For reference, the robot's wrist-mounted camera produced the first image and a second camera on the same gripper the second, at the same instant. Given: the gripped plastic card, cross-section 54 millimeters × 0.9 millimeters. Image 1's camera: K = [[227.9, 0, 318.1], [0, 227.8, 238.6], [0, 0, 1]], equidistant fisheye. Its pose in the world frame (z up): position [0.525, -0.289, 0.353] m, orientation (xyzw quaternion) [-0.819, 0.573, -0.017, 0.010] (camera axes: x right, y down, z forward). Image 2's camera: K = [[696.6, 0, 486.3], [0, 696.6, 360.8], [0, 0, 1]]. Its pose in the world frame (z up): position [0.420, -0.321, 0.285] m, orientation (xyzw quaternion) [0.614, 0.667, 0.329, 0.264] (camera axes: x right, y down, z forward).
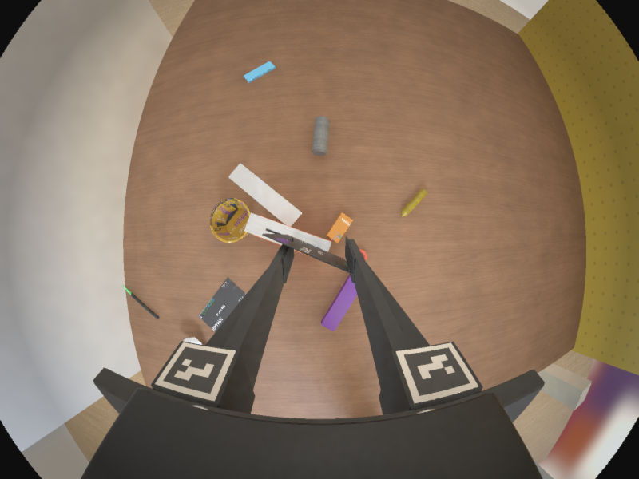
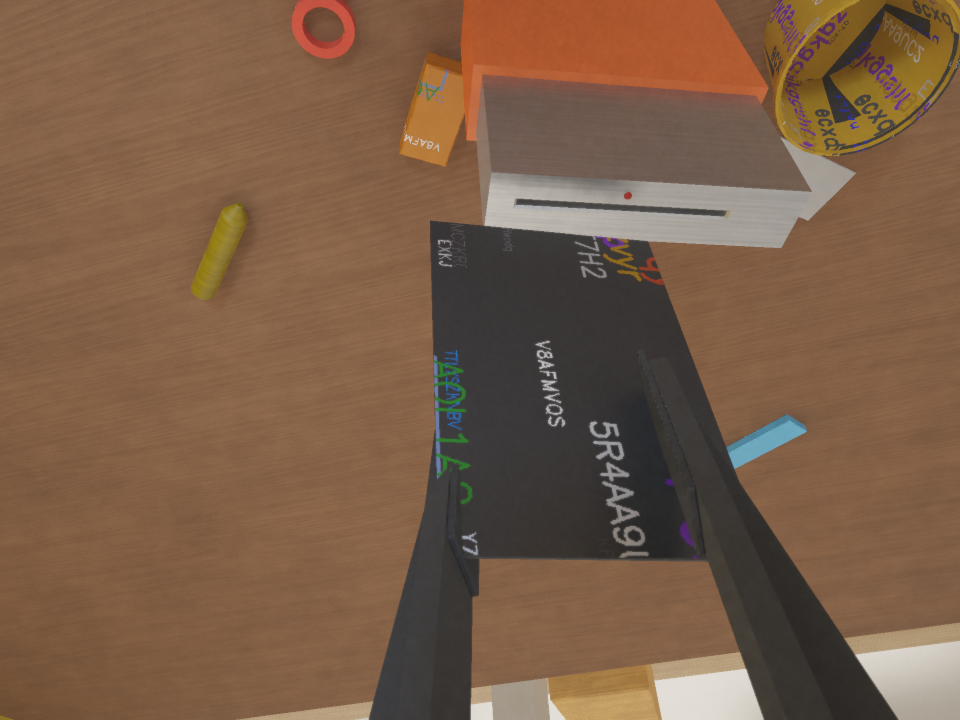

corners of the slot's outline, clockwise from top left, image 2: (519, 200), (725, 212), (723, 217), (518, 206)
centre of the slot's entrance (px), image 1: (292, 239)
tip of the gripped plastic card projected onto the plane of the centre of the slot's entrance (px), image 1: (315, 247)
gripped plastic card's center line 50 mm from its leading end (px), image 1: (313, 250)
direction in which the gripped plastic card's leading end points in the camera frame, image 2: [-0.07, -0.72, 0.69]
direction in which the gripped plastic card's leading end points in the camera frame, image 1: [0.02, -0.01, 1.00]
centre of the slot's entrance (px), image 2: (623, 209)
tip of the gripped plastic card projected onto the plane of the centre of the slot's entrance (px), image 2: (537, 205)

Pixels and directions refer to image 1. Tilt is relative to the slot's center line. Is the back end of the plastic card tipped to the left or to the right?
left

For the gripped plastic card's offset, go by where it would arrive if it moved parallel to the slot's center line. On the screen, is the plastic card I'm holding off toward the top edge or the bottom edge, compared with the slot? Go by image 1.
bottom

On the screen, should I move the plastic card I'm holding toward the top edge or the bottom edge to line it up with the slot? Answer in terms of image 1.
top
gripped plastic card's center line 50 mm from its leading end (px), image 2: (574, 387)

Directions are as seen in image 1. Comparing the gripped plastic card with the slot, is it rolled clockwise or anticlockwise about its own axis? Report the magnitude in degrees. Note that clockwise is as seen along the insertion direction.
clockwise, 3.4°

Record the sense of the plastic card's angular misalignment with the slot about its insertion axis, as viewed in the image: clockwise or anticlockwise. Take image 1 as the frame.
clockwise
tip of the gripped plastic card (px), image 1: (315, 247)
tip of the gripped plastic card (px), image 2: (541, 232)

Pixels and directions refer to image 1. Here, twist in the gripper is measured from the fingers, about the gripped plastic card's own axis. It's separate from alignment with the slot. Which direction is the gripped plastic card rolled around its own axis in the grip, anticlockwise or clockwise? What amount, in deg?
clockwise, 23.9°

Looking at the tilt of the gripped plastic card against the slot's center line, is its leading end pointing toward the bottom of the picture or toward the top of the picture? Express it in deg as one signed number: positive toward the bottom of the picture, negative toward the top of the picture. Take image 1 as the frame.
-2.8

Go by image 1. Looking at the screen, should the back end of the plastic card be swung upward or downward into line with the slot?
upward

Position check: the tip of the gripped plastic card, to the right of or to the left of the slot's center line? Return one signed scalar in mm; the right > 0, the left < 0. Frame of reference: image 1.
21.0
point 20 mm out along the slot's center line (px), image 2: (638, 262)
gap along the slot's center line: 10.2 mm

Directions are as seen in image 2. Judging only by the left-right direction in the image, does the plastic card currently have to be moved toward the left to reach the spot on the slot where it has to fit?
No

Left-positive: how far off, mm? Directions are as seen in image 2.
20.7 mm
